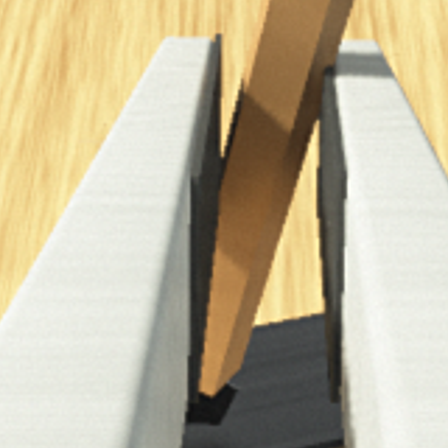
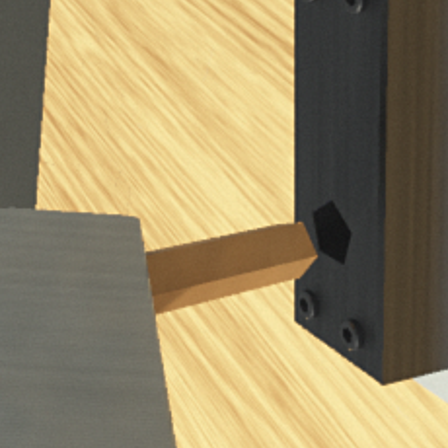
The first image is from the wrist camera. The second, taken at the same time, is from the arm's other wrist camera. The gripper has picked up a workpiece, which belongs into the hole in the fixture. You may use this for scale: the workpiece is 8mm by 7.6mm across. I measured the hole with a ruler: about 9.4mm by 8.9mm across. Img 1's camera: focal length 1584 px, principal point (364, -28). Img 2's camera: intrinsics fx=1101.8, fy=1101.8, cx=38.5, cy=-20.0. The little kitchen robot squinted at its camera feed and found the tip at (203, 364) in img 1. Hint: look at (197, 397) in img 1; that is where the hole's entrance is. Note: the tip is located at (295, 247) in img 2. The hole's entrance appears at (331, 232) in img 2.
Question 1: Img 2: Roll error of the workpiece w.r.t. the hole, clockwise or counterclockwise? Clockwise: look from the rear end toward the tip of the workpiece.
Clockwise

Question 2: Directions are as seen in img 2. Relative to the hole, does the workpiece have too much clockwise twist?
Yes.

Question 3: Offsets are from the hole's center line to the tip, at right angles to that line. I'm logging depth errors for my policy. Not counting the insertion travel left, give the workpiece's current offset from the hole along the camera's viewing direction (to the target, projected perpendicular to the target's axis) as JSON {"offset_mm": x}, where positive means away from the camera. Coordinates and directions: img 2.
{"offset_mm": -2.6}

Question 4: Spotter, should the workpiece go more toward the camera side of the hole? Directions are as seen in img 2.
No

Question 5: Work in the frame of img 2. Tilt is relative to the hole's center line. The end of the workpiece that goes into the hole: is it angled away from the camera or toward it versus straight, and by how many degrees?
Away from the camera, 16°

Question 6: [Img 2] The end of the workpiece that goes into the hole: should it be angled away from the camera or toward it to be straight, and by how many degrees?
Toward the camera, 16°
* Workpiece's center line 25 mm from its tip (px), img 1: (239, 235)
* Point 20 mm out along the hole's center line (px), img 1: (194, 268)
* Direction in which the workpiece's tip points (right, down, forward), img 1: [-0.22, 0.70, 0.68]
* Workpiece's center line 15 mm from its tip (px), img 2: (219, 264)
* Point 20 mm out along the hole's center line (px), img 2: (210, 255)
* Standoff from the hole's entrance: 8.1 mm
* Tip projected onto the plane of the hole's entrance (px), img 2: (343, 237)
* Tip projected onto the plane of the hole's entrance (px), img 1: (203, 415)

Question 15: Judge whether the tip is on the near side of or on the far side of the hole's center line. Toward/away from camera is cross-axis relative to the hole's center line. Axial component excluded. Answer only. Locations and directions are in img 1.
Near side

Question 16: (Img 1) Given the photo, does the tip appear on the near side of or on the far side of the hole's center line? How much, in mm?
2.8 mm to the near side
